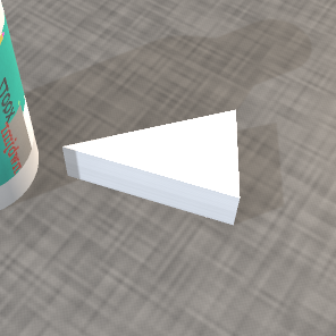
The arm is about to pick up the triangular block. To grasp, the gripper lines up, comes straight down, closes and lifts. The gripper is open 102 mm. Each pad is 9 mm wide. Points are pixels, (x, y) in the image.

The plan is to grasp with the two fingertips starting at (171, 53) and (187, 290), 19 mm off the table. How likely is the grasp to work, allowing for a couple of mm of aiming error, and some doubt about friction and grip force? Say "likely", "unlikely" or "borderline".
borderline
